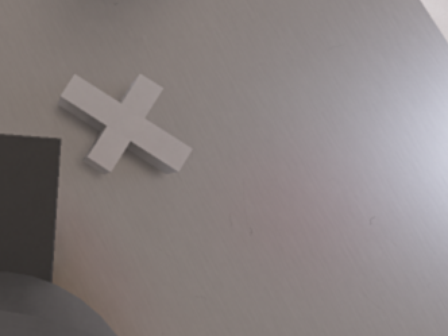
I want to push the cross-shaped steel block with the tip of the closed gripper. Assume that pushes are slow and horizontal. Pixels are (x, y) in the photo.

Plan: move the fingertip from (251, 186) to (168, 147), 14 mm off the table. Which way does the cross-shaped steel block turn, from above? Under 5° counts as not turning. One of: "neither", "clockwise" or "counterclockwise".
neither
